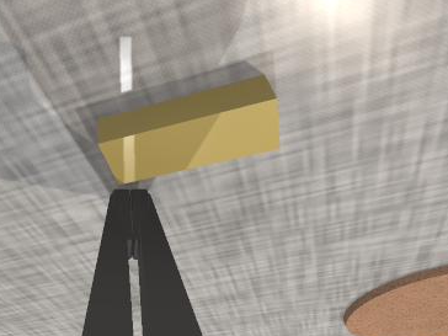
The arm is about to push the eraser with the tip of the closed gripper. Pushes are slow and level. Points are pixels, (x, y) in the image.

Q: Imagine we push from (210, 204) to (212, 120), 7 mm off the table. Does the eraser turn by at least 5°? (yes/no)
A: yes
